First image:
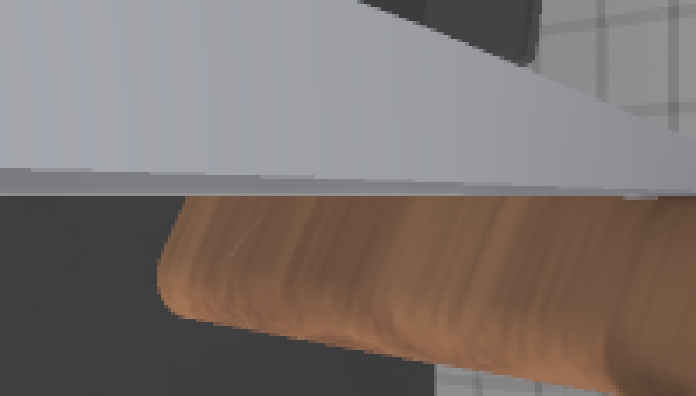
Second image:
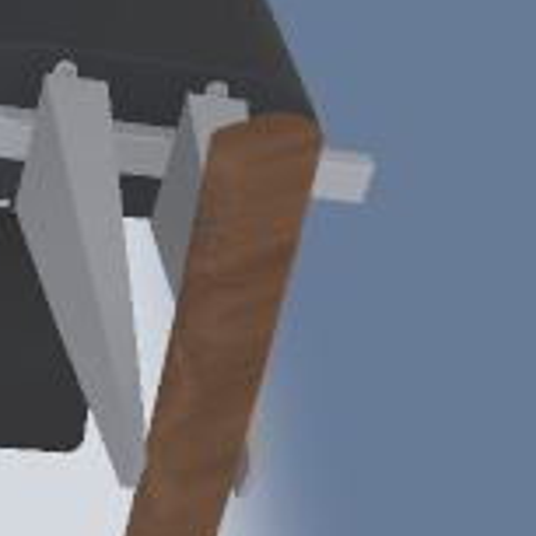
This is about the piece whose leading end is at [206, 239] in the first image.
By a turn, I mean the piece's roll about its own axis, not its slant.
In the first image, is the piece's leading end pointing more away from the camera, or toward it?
away
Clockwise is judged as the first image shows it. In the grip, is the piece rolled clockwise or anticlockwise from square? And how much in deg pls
clockwise, 28°
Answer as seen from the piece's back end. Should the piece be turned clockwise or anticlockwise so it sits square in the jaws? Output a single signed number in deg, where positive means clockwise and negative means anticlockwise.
-28
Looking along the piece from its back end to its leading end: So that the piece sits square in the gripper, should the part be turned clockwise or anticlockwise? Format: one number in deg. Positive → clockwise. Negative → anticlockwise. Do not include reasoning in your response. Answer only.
-28
